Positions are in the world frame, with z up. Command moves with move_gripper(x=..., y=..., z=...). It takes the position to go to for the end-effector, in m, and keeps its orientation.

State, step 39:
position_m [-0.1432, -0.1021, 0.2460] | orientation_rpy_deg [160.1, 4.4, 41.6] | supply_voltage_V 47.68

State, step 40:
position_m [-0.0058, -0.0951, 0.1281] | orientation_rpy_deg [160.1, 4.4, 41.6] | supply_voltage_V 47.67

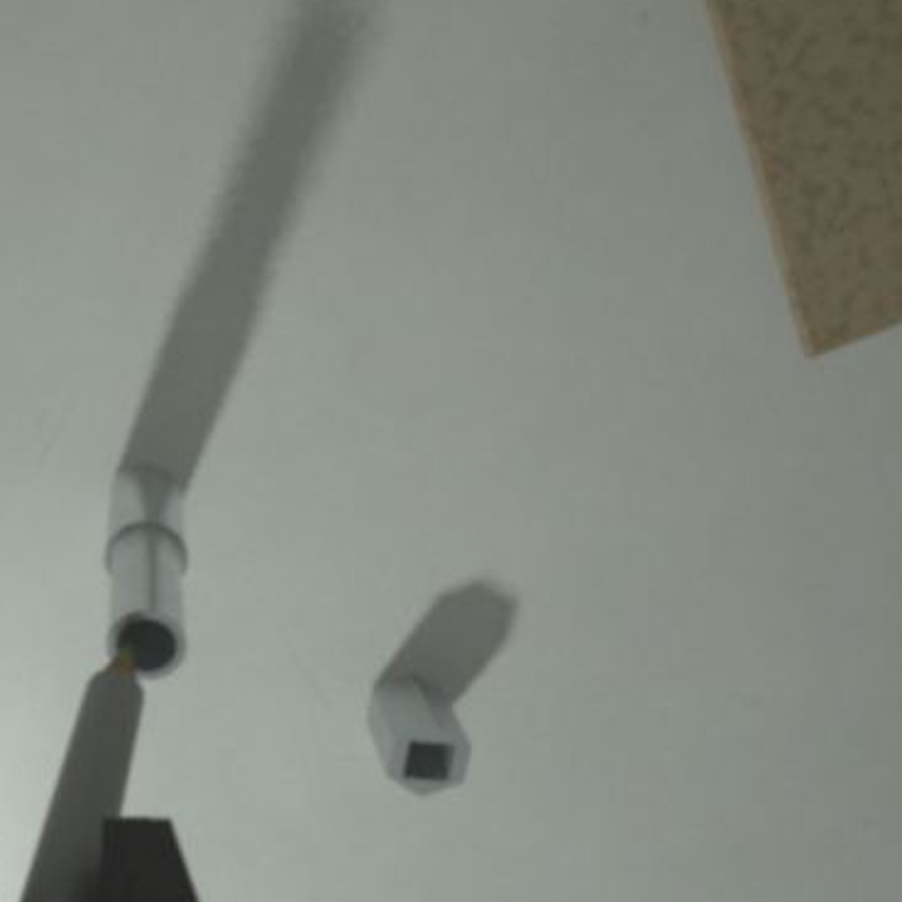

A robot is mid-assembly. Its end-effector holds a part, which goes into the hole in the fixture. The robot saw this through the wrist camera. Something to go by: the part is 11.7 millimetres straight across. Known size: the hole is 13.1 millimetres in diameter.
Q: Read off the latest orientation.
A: [160.1, 4.4, 41.6]
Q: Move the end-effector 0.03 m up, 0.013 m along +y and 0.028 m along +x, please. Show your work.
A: Now at [-0.0058, -0.0951, 0.1281]
Move by [0.0280, 0.0130, 0.0300]
x: -0.0058 + 0.0280 = 0.0222
y: -0.0951 + 0.0130 = -0.0821
z: 0.1281 + 0.0300 = 0.1581
=> move_gripper(x=0.0222, y=-0.0821, z=0.1581)
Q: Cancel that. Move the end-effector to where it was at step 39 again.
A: move_gripper(x=-0.1432, y=-0.1021, z=0.2460)
